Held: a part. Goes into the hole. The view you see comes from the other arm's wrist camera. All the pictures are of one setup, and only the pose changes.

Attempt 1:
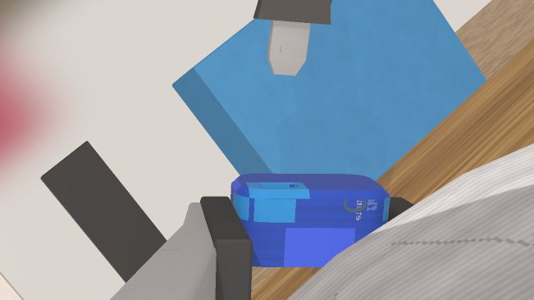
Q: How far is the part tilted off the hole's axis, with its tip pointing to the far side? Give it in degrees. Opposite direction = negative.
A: 2
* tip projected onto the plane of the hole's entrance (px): (278, 185)
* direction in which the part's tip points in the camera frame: [-0.08, 0.95, 0.31]

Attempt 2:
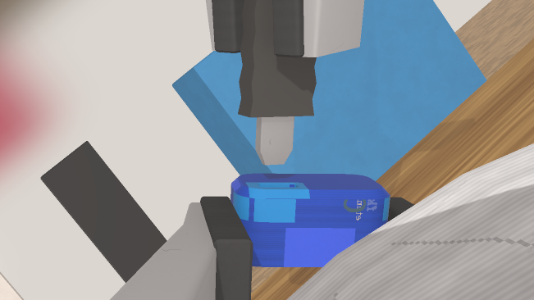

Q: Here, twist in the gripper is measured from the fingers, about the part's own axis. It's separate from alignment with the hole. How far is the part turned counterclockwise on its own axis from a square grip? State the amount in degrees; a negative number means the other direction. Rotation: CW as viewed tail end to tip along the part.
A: -21

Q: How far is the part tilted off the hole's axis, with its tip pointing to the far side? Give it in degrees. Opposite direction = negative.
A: 0
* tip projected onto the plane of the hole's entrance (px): (272, 183)
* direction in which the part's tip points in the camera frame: [-0.01, 0.96, 0.27]

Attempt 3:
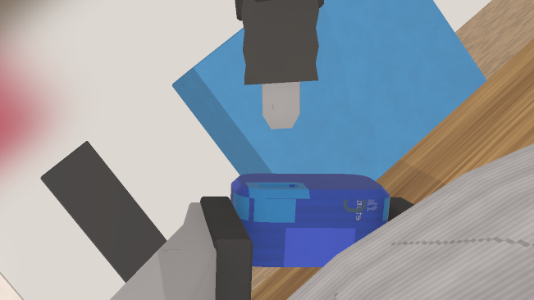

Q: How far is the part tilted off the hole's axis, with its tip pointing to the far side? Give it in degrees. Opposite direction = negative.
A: 13
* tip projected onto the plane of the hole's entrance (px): (278, 185)
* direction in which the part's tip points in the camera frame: [0.10, 0.88, 0.46]

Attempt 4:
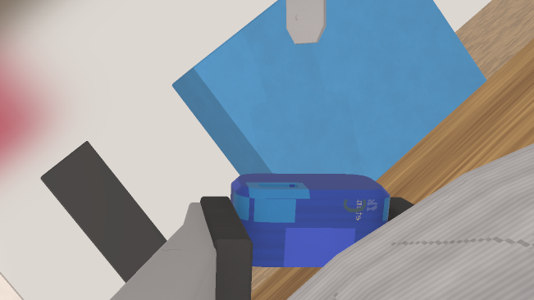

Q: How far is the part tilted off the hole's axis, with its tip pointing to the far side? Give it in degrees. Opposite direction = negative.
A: -5
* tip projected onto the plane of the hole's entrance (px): (297, 184)
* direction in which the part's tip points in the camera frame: [0.04, 0.98, 0.18]

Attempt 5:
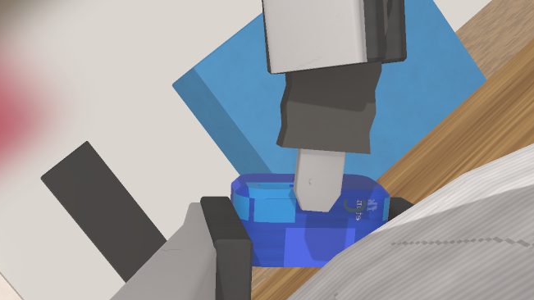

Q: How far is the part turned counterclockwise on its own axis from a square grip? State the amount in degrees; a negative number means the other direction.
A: 28

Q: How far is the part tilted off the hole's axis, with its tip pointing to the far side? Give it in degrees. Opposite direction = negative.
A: -5
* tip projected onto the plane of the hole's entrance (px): (313, 222)
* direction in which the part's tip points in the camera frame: [-0.08, 0.98, 0.19]

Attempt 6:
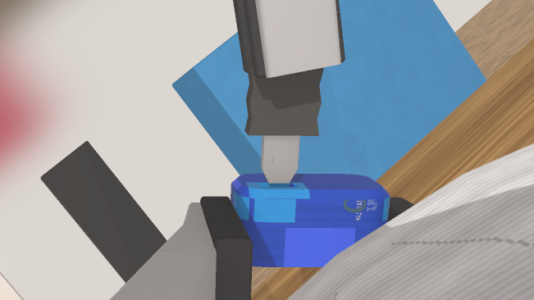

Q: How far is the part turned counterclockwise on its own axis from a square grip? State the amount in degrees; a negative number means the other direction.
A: 0

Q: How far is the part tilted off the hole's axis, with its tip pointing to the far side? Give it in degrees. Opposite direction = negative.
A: 0
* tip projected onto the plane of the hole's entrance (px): (278, 185)
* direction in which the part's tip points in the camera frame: [-0.01, 0.96, 0.27]

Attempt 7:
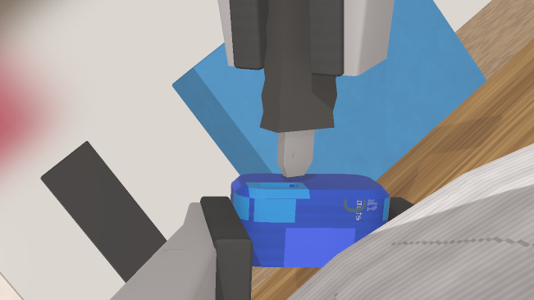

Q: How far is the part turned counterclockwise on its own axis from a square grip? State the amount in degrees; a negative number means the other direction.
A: -24

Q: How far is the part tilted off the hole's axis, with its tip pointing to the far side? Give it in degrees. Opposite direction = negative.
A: 3
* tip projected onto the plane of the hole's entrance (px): (293, 183)
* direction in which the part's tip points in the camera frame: [0.00, 0.95, 0.32]

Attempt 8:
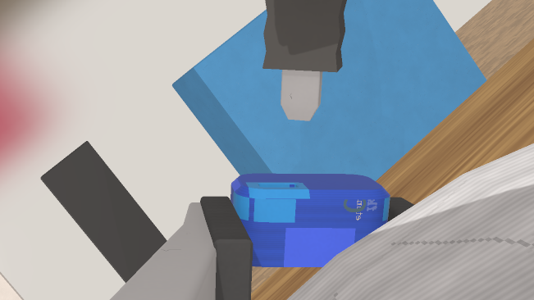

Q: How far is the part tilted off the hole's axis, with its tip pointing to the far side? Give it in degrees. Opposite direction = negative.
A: 8
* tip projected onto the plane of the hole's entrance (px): (295, 189)
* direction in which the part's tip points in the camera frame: [0.03, 0.92, 0.40]
